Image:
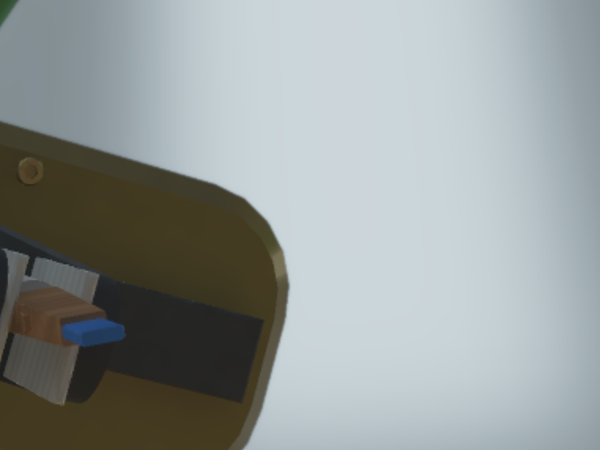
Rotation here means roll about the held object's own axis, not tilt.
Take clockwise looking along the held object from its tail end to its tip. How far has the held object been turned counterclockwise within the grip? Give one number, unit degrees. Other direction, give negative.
-23.6
